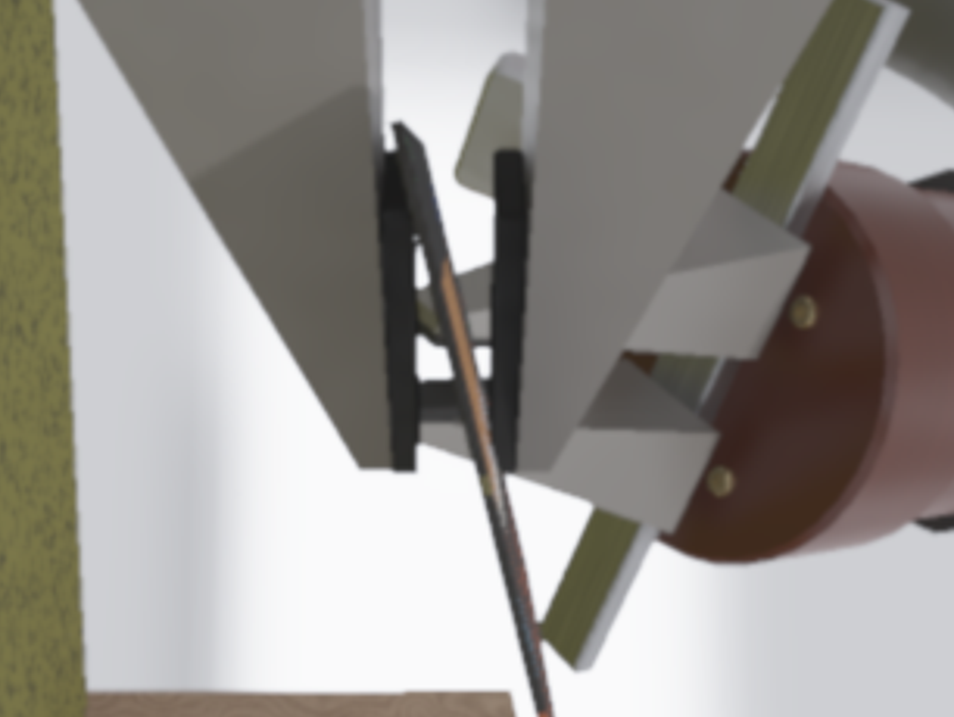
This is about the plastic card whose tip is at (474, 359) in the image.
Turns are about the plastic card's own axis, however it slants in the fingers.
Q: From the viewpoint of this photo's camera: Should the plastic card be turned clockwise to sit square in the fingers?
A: Yes

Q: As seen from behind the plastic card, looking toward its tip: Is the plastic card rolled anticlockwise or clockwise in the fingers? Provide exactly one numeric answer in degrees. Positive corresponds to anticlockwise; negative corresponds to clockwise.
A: 13.7

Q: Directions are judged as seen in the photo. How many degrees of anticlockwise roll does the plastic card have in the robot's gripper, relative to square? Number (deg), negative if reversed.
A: 13.7
